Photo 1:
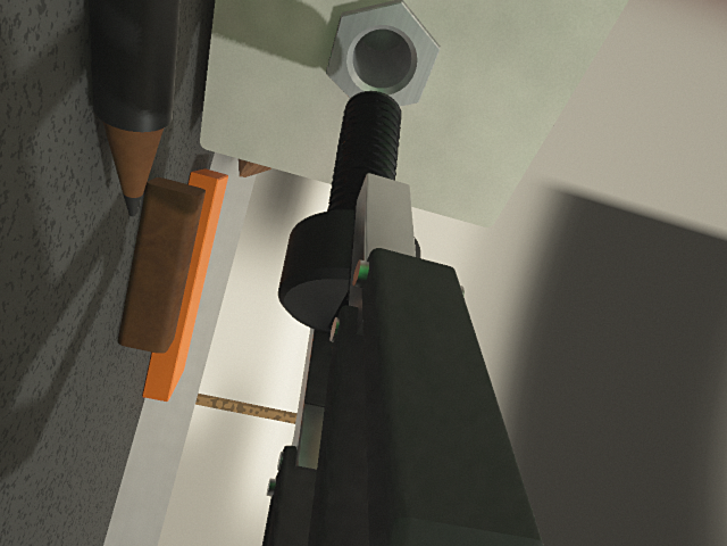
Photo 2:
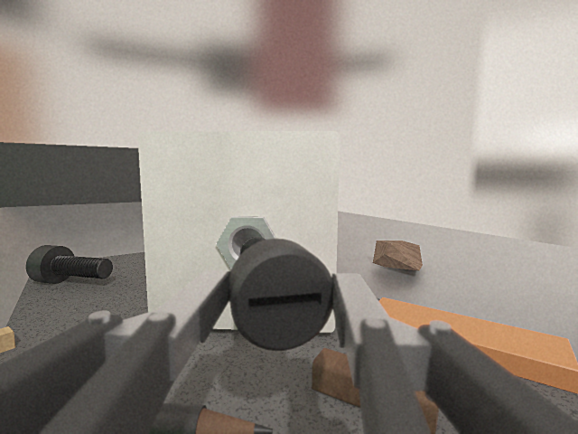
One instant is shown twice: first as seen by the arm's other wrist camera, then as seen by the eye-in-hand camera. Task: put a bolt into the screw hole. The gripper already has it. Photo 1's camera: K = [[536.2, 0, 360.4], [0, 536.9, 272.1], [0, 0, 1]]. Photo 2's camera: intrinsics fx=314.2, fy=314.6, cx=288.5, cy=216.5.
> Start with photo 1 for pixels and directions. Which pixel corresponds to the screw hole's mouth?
[381, 61]

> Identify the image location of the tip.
[372, 112]

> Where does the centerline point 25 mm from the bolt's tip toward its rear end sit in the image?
[365, 167]

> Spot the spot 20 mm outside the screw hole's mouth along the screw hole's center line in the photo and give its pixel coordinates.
[381, 85]

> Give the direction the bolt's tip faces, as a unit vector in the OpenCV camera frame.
[0.10, -0.85, 0.51]

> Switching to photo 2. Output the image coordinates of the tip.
[256, 252]

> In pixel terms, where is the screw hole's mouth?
[247, 244]

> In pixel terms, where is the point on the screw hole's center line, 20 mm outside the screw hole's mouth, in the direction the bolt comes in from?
[241, 252]

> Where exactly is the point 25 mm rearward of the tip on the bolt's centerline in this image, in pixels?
[263, 264]

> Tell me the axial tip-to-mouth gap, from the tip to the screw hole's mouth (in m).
0.021

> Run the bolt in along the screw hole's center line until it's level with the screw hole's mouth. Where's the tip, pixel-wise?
[261, 244]

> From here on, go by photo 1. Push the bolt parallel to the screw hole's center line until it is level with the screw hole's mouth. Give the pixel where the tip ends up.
[374, 86]

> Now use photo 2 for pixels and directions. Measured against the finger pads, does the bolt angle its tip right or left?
left

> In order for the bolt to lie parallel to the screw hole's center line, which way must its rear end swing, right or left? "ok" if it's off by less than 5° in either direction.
left

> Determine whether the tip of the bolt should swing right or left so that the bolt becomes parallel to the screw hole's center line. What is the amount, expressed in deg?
17° right

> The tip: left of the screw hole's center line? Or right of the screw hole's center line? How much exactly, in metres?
0.009 m right

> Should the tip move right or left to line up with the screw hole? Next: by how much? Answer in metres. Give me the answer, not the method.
0.009 m left

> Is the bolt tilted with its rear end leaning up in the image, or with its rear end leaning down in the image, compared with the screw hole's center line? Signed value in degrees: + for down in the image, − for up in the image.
-1

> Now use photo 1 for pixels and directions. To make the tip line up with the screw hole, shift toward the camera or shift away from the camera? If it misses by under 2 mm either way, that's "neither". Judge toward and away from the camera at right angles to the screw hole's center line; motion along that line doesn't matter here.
toward
